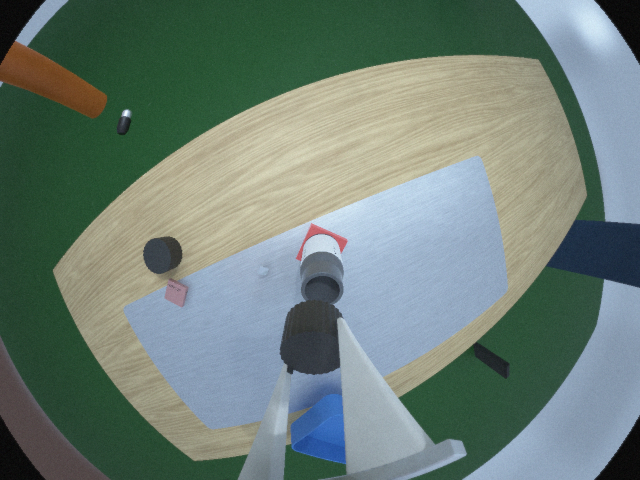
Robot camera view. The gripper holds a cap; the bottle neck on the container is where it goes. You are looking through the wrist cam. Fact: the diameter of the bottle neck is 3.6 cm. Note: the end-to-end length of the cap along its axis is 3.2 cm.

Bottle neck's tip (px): [322, 291]
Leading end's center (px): [314, 323]
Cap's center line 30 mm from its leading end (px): [313, 353]
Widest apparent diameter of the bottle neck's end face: 41 px
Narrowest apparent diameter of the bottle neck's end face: 34 px
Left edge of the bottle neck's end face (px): [301, 290]
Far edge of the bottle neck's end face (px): [322, 307]
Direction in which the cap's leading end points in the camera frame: [0.00, -0.34, 0.94]
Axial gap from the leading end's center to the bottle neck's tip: 33.2 mm
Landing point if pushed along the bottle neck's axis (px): [315, 297]
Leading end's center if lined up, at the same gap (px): [322, 316]
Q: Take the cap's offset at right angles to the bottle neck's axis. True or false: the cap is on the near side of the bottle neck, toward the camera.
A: False
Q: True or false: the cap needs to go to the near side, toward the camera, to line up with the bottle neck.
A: True
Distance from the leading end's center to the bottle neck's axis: 8.7 mm
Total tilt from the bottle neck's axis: 1°
